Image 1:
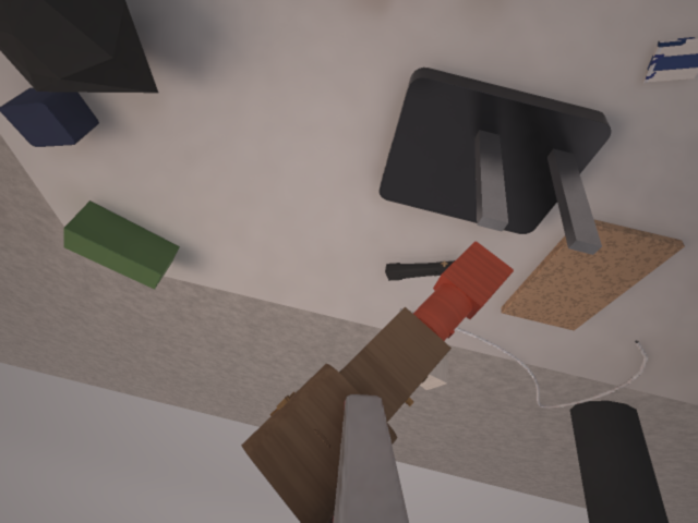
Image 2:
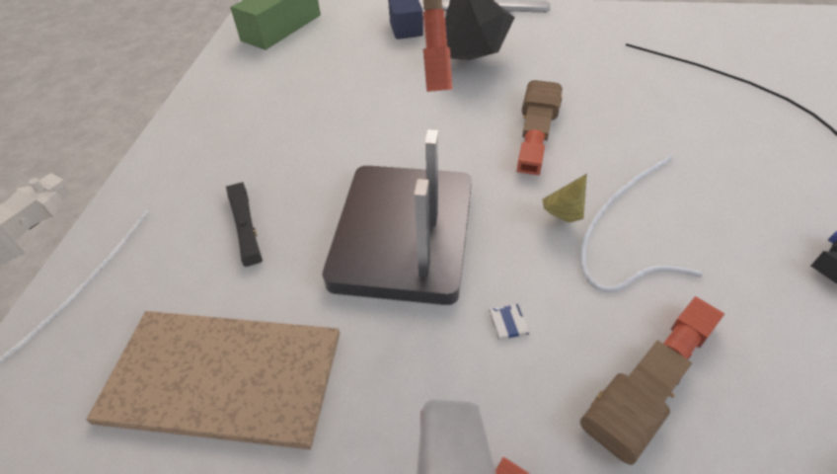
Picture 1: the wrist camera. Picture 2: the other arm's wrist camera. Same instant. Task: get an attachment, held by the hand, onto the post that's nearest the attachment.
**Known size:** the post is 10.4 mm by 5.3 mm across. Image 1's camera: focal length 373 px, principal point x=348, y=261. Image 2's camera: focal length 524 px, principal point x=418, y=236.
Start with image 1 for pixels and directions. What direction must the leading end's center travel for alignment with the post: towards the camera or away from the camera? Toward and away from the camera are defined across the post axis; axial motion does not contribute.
Away
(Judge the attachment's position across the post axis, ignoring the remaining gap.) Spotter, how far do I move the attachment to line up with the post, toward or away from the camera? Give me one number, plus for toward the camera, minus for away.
-5 mm
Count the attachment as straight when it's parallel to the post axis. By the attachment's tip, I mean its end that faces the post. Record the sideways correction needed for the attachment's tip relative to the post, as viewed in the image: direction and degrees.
Left, 33°
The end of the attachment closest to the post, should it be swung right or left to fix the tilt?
It should be swung left.
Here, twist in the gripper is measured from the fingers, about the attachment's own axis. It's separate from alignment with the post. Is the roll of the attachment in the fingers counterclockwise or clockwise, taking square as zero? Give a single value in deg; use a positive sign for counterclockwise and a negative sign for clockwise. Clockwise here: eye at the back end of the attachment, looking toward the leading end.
-4
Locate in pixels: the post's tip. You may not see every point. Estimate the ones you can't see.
x=492, y=224
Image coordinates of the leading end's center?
x=488, y=262
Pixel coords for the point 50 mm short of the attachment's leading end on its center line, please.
x=395, y=361
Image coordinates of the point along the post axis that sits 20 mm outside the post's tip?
x=494, y=262
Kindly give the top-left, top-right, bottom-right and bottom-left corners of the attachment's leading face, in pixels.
x=475, y=239, x=515, y=269, x=501, y=284, x=464, y=256
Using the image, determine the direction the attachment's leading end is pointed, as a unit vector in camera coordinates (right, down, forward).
[0.70, -0.59, 0.41]
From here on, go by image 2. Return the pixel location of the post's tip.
x=431, y=136
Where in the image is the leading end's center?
x=439, y=90
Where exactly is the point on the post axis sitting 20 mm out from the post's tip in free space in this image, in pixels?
x=431, y=103
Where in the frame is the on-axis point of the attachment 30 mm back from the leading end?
x=434, y=24
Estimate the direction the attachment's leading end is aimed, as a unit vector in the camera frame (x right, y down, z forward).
[0.09, 0.96, 0.26]
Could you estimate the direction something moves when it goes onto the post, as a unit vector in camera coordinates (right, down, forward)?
[0.03, 0.66, 0.75]
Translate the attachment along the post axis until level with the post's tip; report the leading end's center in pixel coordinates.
x=439, y=131
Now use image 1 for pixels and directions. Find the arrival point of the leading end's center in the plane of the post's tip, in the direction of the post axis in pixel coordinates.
x=486, y=214
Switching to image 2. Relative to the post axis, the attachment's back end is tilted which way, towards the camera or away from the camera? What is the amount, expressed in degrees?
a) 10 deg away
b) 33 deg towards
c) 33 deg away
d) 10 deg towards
c
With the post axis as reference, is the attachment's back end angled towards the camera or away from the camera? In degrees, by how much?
Away, 33 deg
